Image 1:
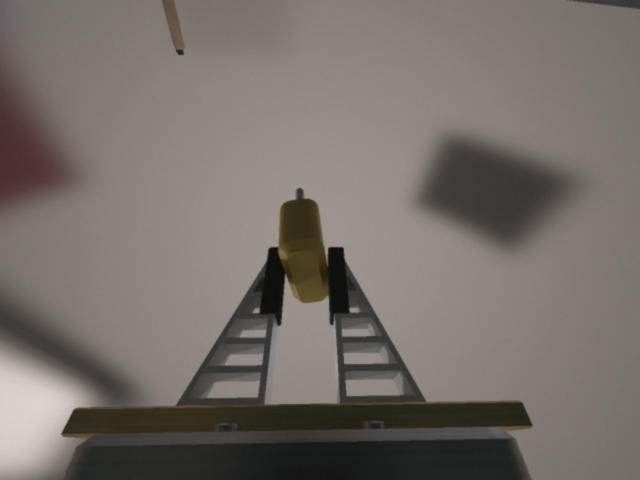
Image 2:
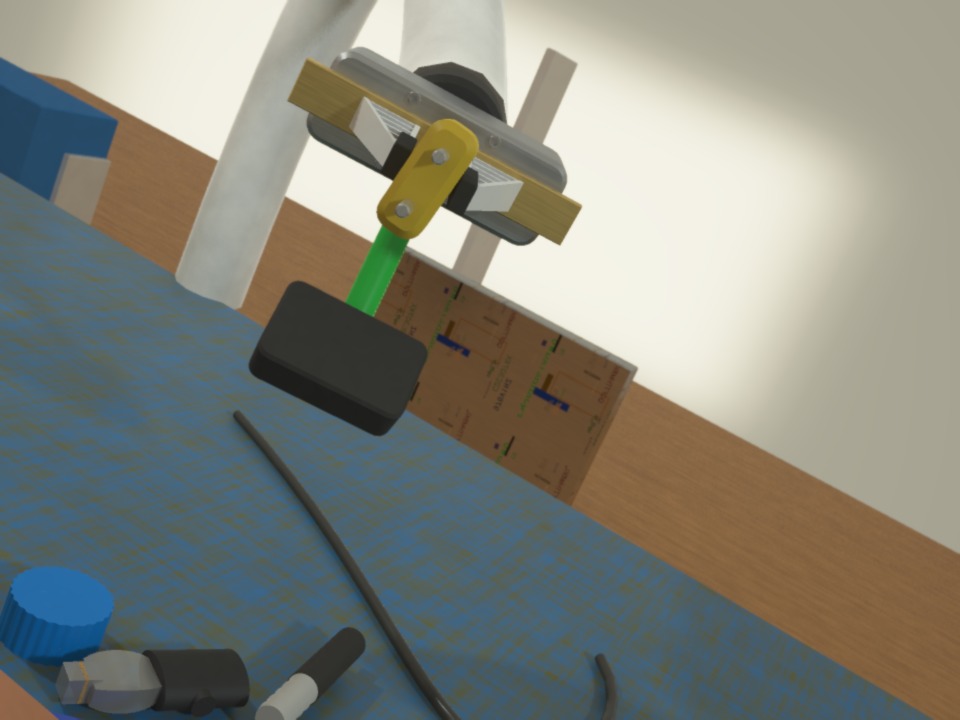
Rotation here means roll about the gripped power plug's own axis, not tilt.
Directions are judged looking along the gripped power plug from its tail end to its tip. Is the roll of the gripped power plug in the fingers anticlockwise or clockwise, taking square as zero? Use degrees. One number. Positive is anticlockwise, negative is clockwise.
7
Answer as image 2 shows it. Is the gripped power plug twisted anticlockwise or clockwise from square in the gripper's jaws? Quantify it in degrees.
7° clockwise
